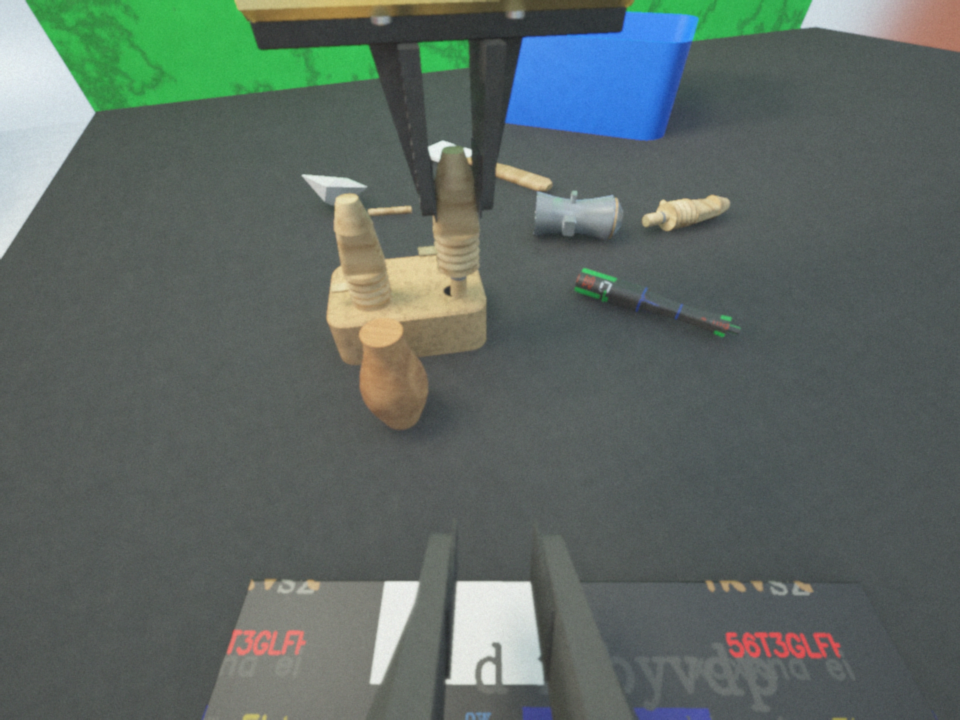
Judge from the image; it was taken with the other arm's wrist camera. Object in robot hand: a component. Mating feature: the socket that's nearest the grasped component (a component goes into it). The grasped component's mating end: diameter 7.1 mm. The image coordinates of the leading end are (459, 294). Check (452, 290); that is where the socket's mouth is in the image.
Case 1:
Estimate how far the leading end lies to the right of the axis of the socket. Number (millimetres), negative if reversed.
2.7
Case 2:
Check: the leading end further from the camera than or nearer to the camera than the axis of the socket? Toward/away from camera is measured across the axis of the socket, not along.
nearer
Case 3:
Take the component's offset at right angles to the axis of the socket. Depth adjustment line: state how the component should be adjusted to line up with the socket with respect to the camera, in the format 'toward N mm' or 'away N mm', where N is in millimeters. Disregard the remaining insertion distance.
away 3.0 mm
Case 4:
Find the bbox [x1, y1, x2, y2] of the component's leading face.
[451, 289, 467, 299]
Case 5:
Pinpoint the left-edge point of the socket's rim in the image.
(443, 291)
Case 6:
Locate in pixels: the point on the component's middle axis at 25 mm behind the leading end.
(457, 243)
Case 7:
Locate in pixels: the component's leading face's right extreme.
(467, 293)
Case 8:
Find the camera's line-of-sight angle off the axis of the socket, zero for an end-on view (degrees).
53
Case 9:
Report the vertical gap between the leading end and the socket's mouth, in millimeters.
0.2
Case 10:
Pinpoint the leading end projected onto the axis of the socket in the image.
(452, 290)
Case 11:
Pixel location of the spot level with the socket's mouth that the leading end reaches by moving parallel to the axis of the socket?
(459, 294)
